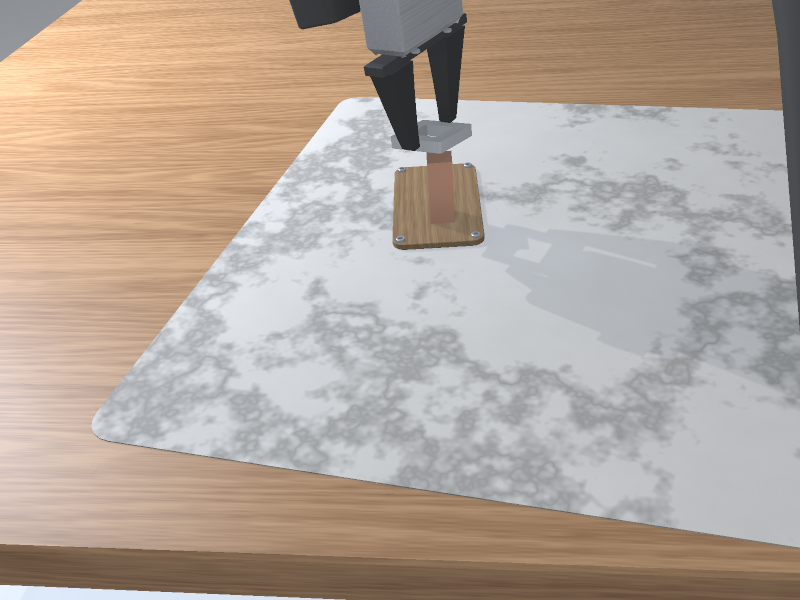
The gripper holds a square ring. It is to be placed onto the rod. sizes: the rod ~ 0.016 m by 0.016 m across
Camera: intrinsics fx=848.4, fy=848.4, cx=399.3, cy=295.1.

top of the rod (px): [439, 157]
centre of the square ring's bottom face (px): [432, 141]
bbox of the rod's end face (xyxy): [426, 150, 452, 163]
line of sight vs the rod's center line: 64°
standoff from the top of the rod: 11 mm
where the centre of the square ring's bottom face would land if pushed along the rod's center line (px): [433, 157]
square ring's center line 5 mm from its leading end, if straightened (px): [431, 134]
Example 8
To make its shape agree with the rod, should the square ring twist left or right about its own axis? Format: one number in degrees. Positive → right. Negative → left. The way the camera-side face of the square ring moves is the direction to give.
34
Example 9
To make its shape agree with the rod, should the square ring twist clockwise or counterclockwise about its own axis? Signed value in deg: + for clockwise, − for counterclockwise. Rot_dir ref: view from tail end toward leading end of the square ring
-34
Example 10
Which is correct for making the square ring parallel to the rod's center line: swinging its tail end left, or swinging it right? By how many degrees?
right, 2°
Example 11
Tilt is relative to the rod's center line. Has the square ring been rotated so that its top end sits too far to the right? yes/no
no
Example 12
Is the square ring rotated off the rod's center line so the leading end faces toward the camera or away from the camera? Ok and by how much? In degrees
toward, 8°
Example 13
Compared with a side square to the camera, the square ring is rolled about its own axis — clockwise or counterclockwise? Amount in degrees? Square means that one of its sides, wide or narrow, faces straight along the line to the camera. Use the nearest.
clockwise, 35°
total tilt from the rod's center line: 8°
